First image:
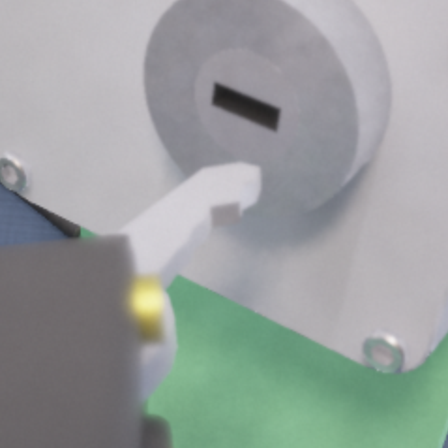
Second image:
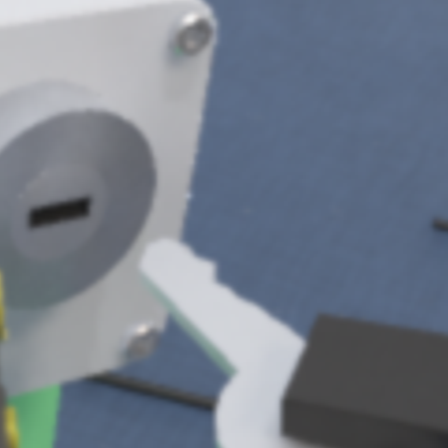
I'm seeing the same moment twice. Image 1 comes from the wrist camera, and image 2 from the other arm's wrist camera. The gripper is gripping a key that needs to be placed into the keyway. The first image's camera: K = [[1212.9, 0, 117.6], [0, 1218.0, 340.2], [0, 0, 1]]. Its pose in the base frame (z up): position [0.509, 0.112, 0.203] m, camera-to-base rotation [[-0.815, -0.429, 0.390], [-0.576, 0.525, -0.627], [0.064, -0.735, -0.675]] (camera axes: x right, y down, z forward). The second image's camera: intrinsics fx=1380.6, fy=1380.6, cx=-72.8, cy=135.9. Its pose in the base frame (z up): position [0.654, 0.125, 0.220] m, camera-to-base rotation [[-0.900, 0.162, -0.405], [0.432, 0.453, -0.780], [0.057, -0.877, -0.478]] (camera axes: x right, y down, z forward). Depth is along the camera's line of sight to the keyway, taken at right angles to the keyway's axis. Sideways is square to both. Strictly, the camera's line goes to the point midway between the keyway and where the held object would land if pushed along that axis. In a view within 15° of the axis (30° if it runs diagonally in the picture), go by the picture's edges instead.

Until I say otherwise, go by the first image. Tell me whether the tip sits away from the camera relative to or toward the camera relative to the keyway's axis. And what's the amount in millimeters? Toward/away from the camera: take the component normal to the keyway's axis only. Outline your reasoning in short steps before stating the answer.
The first image: tip at (250, 175), keyway at (245, 106)
The second image: tip at (157, 249), keyway at (59, 212)
Let g be the gap along the axis, d the offset away from the first image's camera, and s the offset downward in the first image
s ≈ 6.5 mm
In the first image it looks 4.2 mm out along the axis: 0.64 g + 0.77 d - 0.03 s = 4.2
In the second image it looks -5.4 mm across the axis (down is positive): 0.97 d - 0.22 s = -5.4
Solving: g = 11.8 mm, d = -4.1 mm
Answer: 4.1 mm toward
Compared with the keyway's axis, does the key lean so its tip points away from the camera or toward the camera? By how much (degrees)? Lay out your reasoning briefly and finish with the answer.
Tip at (250, 175)
20 mm back along its center line: (145, 257)
If it were straight, that would be at (152, 260)
The difference has a component of 3.2 px away from the camera
At about 6.54 px/mm, that's 3.2 / 6.54 = 0.5 mm
Its tail end leans asin(0.5 / 20) = 1° that way, so its tip points toward the camera
Answer: 1 degree toward
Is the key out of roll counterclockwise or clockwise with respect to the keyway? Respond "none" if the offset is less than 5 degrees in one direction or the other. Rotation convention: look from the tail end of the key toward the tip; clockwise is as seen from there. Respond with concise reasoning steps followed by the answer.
Across its tip, its midline runs from (249, 165) to (251, 185)
Matched to the keyway, that would run from (252, 165) to (248, 184)
So it's rolled about 13° counterclockwise
Answer: Counterclockwise
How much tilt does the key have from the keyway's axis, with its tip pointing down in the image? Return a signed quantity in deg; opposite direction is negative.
2
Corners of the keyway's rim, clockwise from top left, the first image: (214, 81), (281, 108), (277, 132), (211, 104)
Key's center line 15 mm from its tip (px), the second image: (224, 316)
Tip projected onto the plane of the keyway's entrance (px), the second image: (108, 204)
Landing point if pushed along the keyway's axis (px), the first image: (300, 132)
